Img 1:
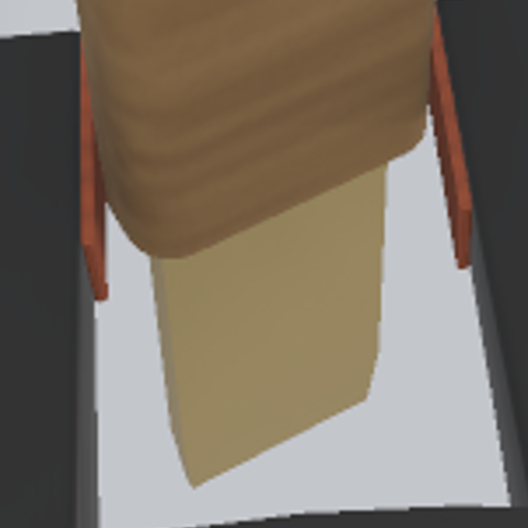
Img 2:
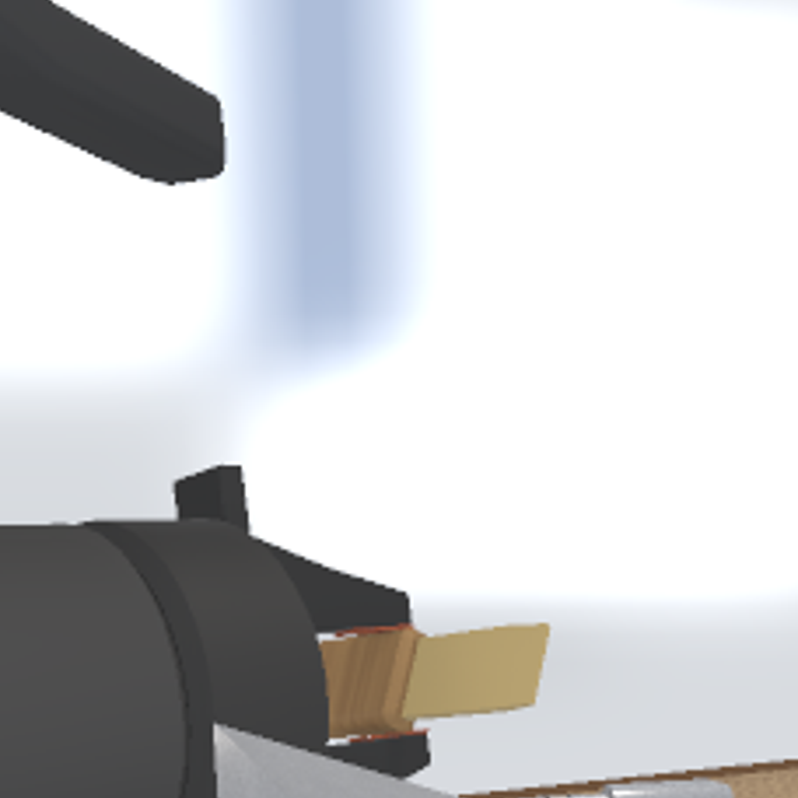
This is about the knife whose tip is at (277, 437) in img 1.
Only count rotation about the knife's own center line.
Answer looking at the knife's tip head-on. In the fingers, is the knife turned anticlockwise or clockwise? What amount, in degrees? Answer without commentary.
clockwise, 25.0°
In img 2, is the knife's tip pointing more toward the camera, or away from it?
toward
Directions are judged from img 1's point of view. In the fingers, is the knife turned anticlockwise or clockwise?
anticlockwise
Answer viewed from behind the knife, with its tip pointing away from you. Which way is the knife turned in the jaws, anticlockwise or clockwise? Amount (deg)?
anticlockwise, 25.0°
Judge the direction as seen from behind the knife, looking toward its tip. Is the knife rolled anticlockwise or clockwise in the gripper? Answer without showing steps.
anticlockwise
